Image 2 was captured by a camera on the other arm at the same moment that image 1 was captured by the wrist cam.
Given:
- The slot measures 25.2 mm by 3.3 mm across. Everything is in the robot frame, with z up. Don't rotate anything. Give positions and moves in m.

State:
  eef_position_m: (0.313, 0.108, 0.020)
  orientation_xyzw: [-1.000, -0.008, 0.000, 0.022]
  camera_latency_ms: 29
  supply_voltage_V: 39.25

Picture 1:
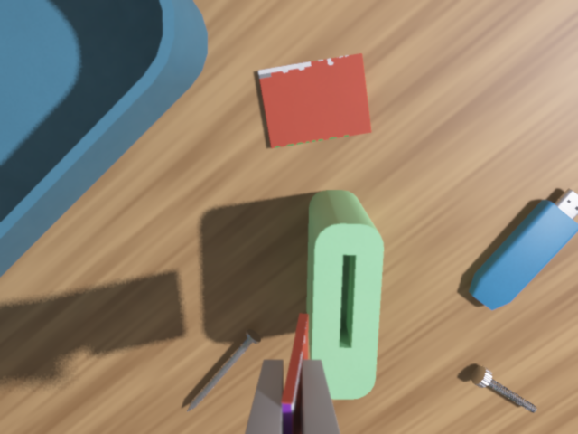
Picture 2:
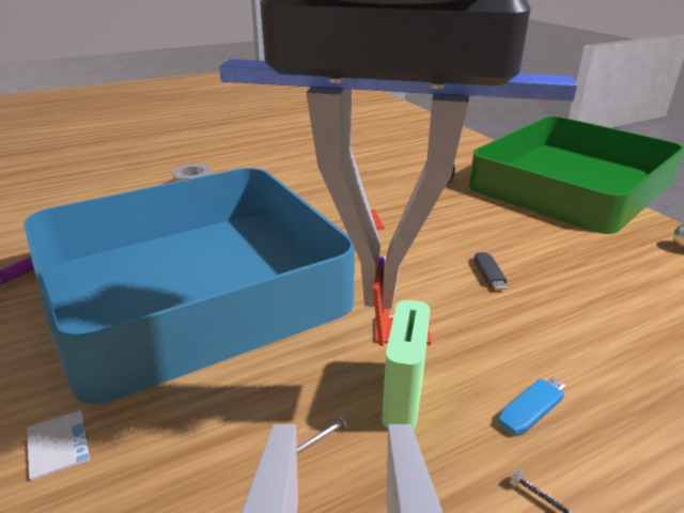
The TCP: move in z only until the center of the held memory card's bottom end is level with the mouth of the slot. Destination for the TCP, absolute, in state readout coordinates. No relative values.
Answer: (0.313, 0.108, 0.014)
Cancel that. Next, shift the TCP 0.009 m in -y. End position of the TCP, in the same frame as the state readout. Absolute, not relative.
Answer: (0.313, 0.099, 0.020)
